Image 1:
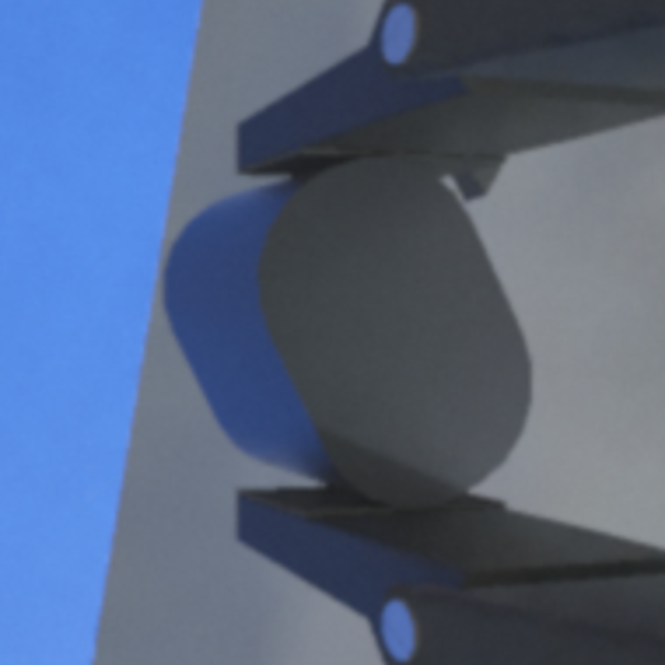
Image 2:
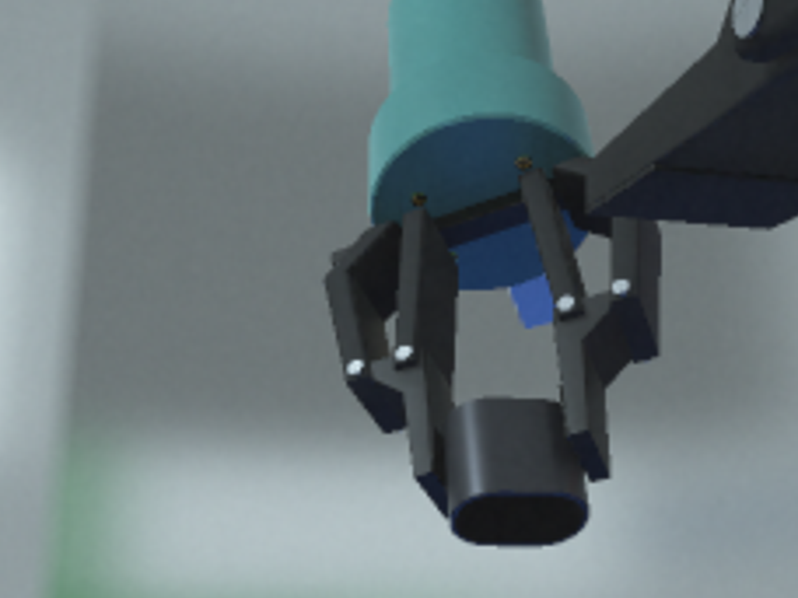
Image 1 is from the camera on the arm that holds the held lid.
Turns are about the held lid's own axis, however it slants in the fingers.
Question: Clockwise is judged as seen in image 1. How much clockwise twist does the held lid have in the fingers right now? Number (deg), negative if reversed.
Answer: -28
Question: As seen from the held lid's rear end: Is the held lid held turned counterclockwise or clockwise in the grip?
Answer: Counterclockwise
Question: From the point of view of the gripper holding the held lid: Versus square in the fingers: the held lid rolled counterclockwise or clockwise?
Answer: Counterclockwise
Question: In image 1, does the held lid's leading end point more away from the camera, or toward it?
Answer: Away
